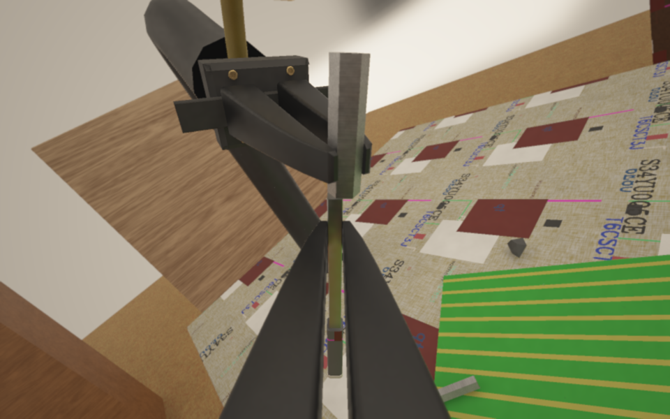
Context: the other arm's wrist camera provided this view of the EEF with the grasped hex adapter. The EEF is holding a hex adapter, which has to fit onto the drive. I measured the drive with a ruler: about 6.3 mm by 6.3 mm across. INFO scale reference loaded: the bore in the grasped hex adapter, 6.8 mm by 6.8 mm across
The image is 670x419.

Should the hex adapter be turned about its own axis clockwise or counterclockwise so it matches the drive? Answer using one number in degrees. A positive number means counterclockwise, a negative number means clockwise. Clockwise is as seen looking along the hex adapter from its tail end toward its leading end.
-1
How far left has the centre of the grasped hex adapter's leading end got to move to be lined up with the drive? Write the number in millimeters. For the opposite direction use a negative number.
3.5
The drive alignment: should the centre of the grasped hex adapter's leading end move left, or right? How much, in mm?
Left, 3.5 mm
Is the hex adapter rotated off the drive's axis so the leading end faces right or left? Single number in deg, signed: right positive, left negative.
-1
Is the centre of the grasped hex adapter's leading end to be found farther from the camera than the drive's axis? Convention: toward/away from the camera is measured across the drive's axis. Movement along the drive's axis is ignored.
No
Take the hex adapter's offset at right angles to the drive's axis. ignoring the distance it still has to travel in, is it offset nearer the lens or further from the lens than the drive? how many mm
nearer the lens, 1.6 mm
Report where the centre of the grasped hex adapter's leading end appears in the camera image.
(343, 192)
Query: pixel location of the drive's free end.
(334, 195)
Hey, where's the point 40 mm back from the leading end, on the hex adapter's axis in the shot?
(348, 82)
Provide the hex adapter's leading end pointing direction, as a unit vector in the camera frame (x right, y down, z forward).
[-0.02, 0.86, 0.50]
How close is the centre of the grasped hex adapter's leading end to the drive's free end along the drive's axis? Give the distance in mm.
2.3 mm
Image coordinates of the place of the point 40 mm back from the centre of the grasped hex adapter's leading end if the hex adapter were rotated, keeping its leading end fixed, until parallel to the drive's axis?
(345, 82)
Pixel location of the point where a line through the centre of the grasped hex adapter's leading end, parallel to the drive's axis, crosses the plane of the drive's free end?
(343, 197)
